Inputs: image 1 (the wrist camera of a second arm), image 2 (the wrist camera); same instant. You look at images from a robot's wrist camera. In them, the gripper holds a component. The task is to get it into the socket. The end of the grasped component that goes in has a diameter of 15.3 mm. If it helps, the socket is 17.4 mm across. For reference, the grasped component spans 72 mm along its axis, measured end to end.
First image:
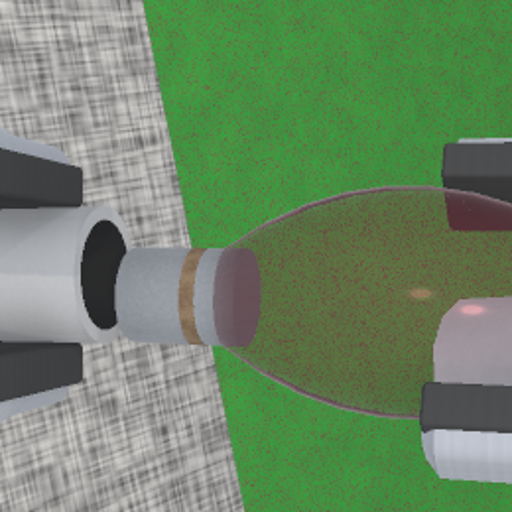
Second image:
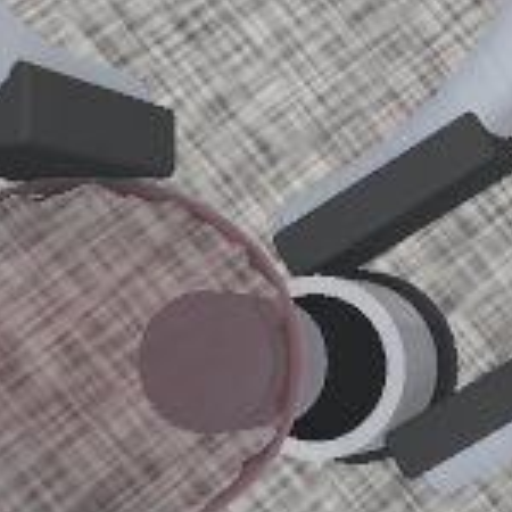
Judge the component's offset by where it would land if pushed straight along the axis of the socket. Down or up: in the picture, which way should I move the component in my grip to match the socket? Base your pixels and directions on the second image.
down
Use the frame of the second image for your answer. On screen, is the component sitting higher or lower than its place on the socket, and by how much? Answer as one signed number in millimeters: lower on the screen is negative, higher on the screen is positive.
+1 mm
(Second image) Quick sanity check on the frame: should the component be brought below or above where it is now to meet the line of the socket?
Below
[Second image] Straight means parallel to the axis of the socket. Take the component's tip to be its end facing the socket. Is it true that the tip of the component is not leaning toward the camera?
No
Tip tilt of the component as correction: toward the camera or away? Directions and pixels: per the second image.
As correction, the tip should be tilted 2° away from the camera.
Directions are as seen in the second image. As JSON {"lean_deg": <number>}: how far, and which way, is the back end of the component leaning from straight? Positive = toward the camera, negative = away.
{"lean_deg": -2}
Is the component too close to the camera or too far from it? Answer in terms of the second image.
Too far
